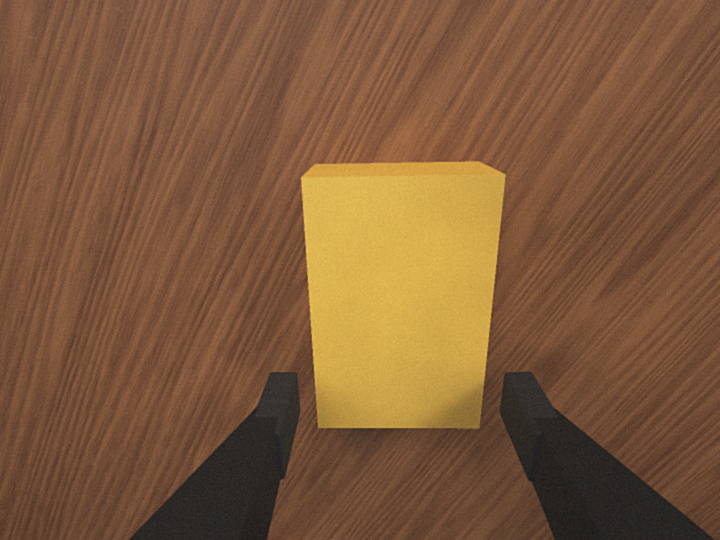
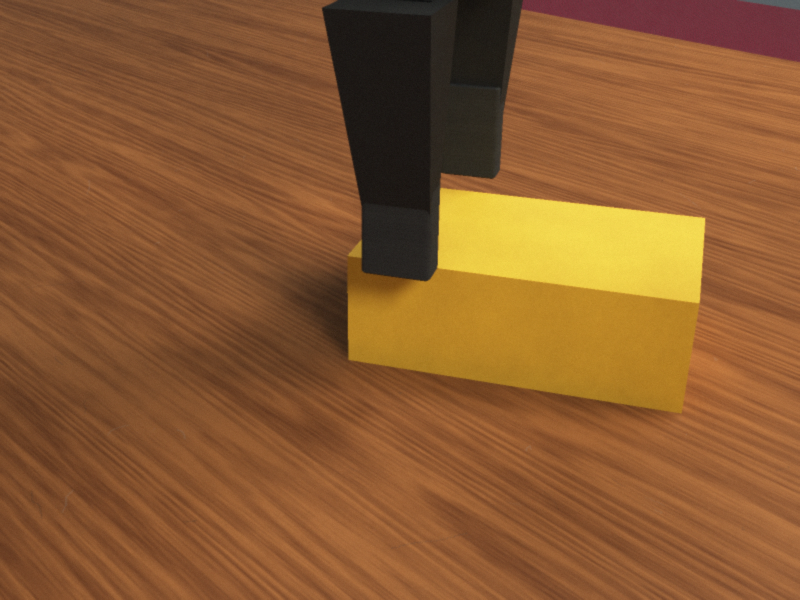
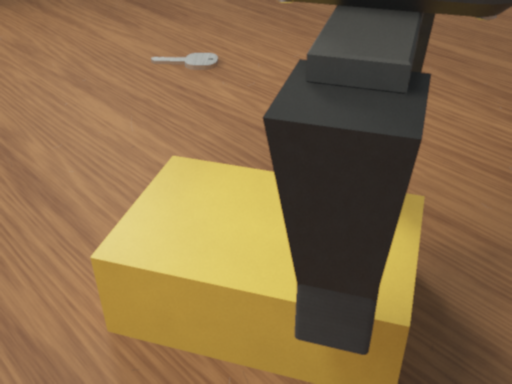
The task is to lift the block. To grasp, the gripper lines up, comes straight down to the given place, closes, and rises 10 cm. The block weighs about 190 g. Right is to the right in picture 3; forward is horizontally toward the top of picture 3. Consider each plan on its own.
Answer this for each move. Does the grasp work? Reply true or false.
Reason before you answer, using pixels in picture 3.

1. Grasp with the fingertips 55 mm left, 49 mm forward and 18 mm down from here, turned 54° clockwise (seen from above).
Open fingertips: [109, 211] and [286, 175]
Their height above the table: 18 mm
Way in: clear.
The fingers overlap it by 15 mm from their tips.
They meet a corner or a slope.
That's too steep for friction to hold.
Answer: false

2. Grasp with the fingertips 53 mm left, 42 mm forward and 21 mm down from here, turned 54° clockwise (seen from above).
Open fingertips: [111, 227] and [291, 190]
Their height above the table: 16 mm
Way in: clear.
The fingers overlap it by 18 mm from their tips.
They meet a corner or a slope.
That's too steep for friction to hold.
Answer: false

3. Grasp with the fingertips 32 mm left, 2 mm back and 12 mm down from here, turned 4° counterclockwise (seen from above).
Open fingertips: [225, 355] and [278, 201]
Their height above the table: 25 mm
Way in: a finger hits the block at [258, 178].
Answer: false
